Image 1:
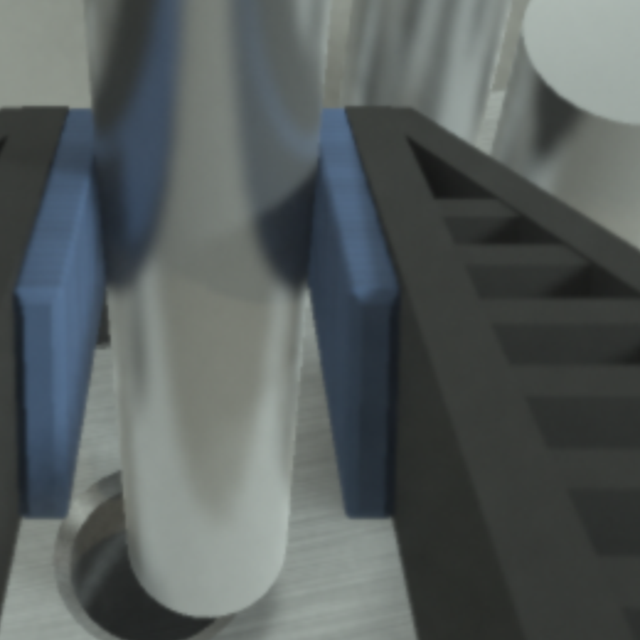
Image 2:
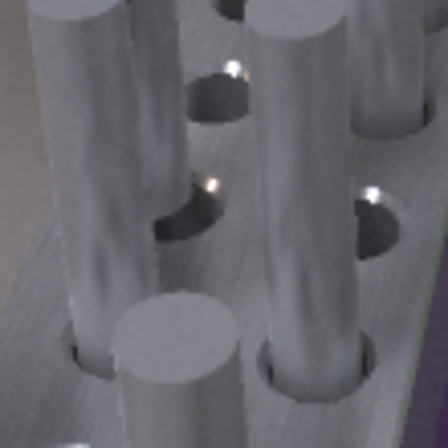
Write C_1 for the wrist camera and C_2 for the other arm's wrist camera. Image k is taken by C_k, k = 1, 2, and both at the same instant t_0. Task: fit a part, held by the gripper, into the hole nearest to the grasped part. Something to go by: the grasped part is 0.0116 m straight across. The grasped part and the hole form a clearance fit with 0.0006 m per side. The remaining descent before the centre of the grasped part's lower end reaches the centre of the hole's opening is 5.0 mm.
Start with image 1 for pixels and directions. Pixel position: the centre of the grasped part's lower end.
[206, 540]
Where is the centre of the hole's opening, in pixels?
[154, 556]
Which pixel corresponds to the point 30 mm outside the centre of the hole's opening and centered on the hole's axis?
[154, 354]
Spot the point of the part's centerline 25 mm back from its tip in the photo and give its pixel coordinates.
[206, 368]
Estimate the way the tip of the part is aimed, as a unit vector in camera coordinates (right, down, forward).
[0.00, 0.62, 0.78]
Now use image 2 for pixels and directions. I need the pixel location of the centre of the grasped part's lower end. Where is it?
[150, 192]
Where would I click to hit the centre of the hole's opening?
[172, 205]
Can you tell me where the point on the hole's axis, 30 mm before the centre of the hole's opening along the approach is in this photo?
[153, 31]
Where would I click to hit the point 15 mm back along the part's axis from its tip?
[142, 105]
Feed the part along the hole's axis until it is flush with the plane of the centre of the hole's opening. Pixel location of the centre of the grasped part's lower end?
[154, 220]
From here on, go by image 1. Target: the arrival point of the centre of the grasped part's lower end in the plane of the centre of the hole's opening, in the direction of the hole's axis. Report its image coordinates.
[205, 569]
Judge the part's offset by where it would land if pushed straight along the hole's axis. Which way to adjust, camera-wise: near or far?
Far.
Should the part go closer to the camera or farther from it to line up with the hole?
Farther
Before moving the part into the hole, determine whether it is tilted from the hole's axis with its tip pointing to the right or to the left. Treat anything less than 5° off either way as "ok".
ok
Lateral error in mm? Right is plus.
3.9 mm
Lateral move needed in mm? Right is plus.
-3.9 mm
